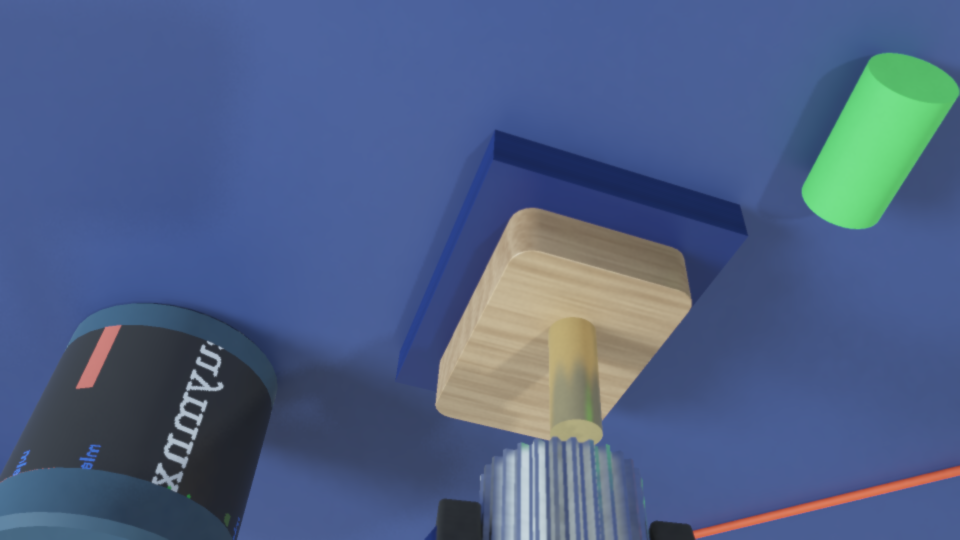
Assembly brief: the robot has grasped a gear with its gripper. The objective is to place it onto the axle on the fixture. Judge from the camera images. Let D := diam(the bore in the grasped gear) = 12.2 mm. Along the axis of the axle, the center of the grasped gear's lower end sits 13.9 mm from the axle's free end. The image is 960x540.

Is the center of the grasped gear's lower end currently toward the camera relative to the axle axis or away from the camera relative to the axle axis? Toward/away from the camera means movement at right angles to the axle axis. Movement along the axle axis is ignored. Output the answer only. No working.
Toward
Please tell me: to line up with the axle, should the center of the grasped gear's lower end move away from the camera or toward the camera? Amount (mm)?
Away, 5.7 mm
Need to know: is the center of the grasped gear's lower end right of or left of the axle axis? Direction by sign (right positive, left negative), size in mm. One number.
-3.1
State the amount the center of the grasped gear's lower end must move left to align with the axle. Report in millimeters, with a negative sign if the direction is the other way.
-3.1
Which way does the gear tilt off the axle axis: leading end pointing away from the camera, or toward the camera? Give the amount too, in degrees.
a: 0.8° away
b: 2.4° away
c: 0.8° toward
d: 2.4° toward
b
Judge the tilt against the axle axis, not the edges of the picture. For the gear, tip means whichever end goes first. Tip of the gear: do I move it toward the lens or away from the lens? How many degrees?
Toward the lens, 2.4°
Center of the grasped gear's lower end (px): (560, 484)
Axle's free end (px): (576, 434)
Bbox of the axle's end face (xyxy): [549, 419, 602, 449]
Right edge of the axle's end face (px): (602, 434)
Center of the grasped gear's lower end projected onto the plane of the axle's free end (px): (559, 417)
